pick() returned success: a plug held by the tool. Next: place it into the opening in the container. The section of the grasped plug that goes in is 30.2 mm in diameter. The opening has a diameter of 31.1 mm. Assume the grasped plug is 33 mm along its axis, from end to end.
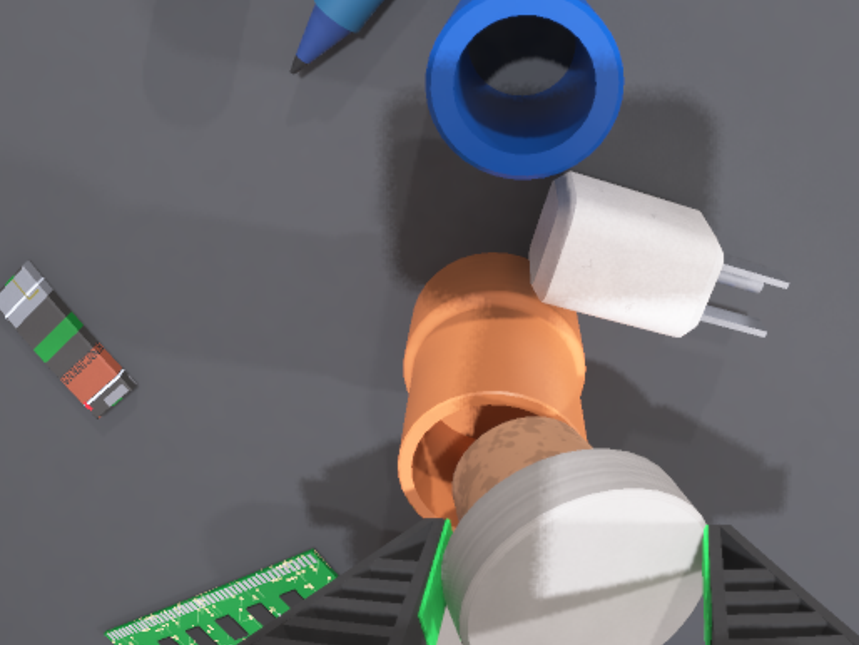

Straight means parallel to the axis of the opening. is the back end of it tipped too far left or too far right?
right
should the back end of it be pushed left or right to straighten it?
left
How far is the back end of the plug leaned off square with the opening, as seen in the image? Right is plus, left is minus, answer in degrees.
17°
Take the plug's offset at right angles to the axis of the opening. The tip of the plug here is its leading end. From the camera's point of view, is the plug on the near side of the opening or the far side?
The near side.
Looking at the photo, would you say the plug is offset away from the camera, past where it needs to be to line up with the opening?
No
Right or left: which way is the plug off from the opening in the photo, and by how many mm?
Right, 5 mm
